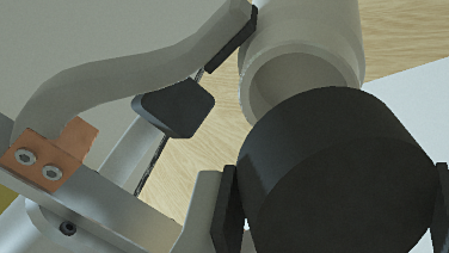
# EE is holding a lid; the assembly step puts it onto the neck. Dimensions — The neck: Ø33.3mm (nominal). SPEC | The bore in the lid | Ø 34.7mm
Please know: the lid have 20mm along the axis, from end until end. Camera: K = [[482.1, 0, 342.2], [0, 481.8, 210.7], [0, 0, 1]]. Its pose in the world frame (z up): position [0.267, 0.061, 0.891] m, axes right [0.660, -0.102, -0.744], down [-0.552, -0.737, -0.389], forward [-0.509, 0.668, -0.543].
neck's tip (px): (299, 100)
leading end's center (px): (322, 165)
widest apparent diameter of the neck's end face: 119 px
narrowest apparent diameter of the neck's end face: 103 px
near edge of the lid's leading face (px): (325, 85)
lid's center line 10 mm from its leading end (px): (336, 192)
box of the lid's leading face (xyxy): [235, 86, 400, 229]
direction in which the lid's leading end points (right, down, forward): [-0.33, -0.64, 0.69]
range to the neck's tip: 13.4 cm
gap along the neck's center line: 28.2 mm

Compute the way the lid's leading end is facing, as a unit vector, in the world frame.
[-0.22, 0.97, 0.12]

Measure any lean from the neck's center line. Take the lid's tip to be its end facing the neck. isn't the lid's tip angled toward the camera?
no

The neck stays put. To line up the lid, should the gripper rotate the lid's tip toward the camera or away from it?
Rotate the tip 3° toward the camera.

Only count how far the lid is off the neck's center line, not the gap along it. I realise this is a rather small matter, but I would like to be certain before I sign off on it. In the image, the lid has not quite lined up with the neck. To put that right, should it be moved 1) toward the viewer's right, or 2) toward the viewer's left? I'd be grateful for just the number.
2

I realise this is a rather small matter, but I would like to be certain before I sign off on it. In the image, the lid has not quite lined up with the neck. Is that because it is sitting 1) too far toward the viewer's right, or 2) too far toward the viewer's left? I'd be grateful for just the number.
1

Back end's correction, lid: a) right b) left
b

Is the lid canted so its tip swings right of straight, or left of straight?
Left

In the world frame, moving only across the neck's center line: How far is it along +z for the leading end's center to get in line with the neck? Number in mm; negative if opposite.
4.7

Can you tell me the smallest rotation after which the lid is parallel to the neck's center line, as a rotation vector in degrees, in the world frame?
[-13, -1, -13]

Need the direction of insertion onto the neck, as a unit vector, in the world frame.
[0.00, 0.99, -0.10]
